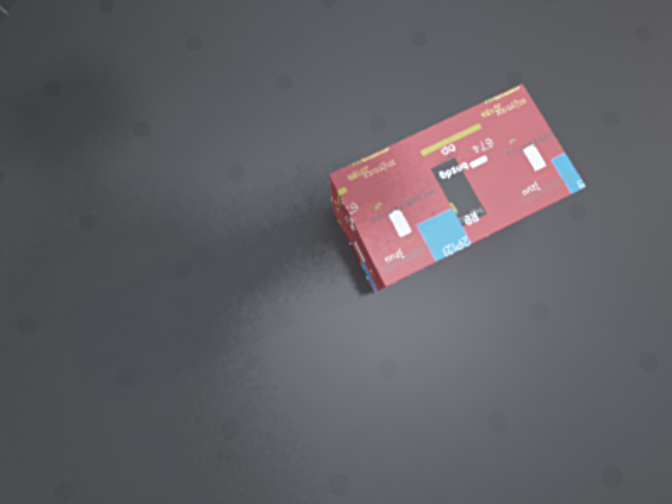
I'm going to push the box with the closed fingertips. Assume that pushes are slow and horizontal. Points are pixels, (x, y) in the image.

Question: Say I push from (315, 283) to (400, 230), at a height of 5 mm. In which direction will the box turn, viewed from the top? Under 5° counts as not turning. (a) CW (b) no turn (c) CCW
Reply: b

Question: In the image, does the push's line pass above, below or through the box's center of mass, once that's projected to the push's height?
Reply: Through it

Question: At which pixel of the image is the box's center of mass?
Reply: (440, 199)
